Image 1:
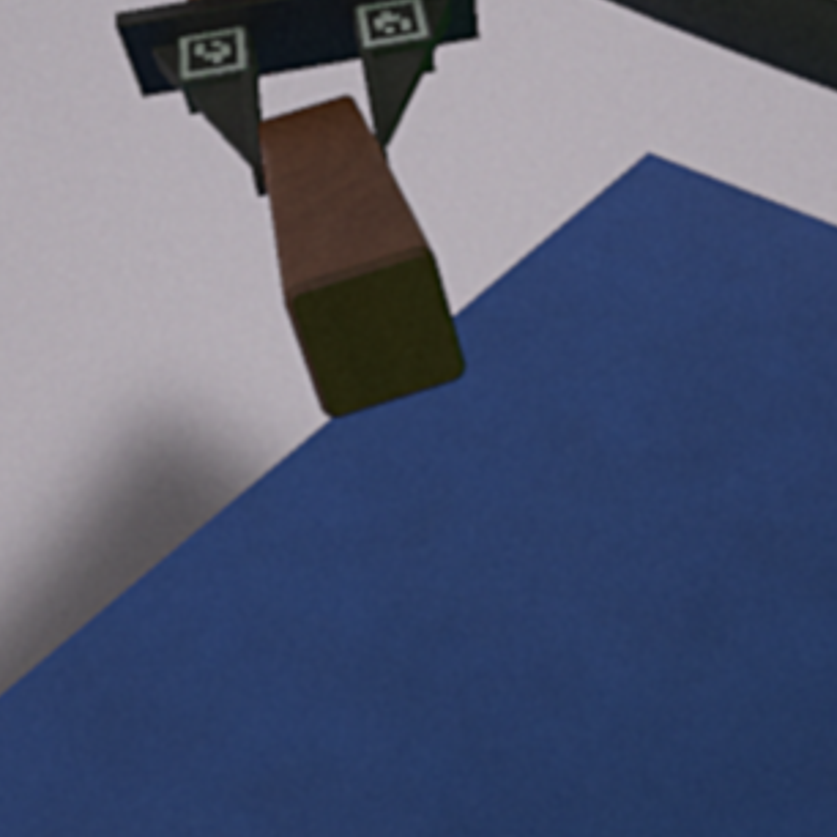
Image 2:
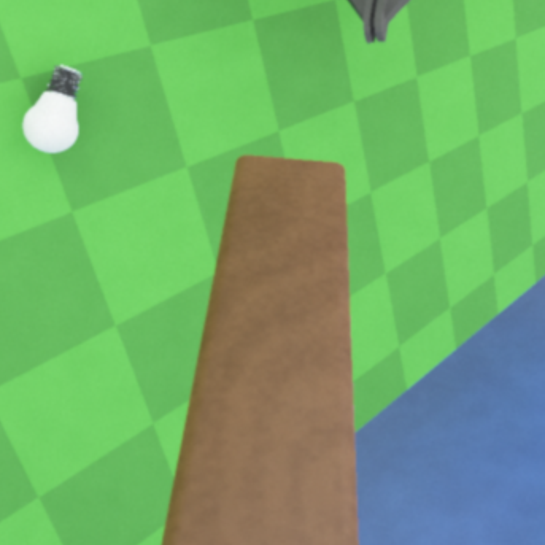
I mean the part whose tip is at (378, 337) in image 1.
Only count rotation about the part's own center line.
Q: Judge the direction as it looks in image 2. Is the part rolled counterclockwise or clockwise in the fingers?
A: clockwise
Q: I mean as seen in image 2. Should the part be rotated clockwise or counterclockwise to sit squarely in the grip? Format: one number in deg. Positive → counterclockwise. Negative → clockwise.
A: 6
